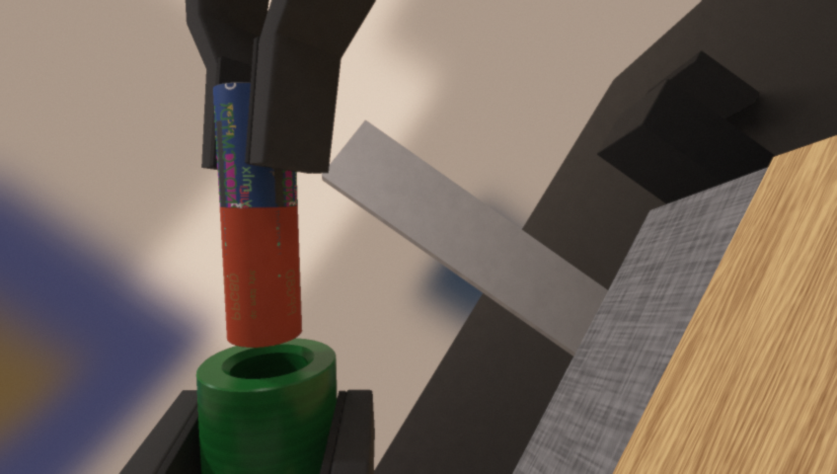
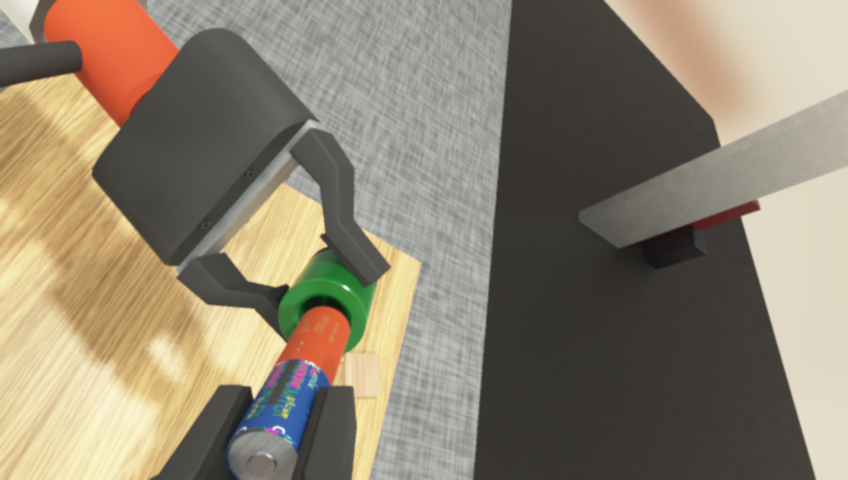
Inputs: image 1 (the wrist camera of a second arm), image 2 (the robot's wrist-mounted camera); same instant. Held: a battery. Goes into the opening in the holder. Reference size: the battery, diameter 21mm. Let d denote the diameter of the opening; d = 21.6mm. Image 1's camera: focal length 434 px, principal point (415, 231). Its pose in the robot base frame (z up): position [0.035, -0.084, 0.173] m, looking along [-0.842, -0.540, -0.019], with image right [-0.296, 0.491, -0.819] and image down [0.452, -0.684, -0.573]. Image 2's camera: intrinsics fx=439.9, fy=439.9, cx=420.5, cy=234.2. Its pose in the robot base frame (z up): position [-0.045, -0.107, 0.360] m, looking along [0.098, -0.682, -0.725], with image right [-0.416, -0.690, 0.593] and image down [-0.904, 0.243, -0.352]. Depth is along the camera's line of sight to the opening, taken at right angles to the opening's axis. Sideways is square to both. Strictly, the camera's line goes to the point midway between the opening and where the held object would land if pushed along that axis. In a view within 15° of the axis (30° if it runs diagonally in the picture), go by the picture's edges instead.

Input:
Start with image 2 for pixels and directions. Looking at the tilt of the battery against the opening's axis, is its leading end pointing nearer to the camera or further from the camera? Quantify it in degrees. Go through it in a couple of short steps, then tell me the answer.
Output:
If it were straight, the battery would be seen about 32° from end-on
It's seen about 32° from end-on
Its tail end leans 32 - 32 = 0°
Final answer: 0°

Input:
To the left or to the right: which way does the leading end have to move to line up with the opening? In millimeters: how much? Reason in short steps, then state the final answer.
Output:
Leading end at (324, 328), opening at (322, 320)
Gap along the axis ≈ 6.7 mm
Pushed straight in, it lands at (328, 321)
Its miss has a component of 6.0 px to the right
Scale that way ≈ 2.33 px/mm
Offset = 6.0 / 2.33 = 2.6 mm
Final answer: left, 2.6 mm

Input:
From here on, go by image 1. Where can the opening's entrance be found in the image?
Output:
(269, 359)

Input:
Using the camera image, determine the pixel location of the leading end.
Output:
(265, 335)

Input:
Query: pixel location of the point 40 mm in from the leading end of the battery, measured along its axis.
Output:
(259, 198)

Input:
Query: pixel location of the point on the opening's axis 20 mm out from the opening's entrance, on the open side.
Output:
(266, 292)

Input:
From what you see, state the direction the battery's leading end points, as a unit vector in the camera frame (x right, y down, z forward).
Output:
[0.00, 0.99, 0.11]

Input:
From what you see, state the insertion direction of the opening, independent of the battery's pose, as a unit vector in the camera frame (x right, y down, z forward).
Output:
[0.00, 0.99, 0.10]

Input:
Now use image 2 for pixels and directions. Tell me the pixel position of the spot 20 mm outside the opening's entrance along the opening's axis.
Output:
(310, 345)

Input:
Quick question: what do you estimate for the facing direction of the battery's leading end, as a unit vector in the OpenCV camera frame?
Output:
[0.02, -0.30, 0.95]

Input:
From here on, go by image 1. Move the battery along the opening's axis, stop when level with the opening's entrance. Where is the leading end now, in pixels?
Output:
(266, 357)

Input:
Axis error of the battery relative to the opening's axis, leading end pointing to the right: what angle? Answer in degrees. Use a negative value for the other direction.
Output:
0
